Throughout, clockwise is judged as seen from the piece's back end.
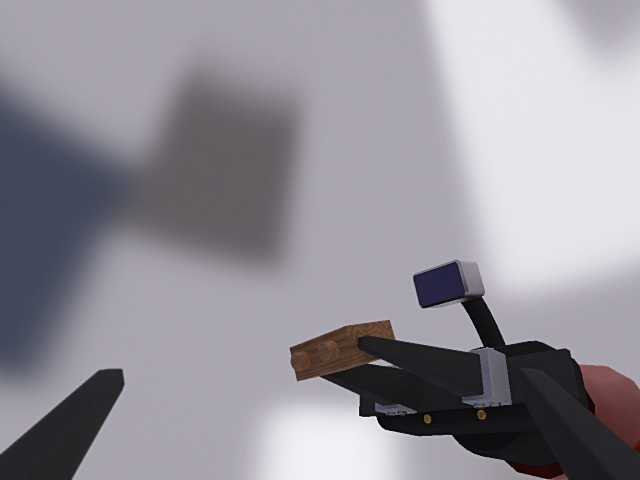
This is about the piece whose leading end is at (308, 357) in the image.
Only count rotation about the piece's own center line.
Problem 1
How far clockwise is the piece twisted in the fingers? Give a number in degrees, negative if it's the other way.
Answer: 4
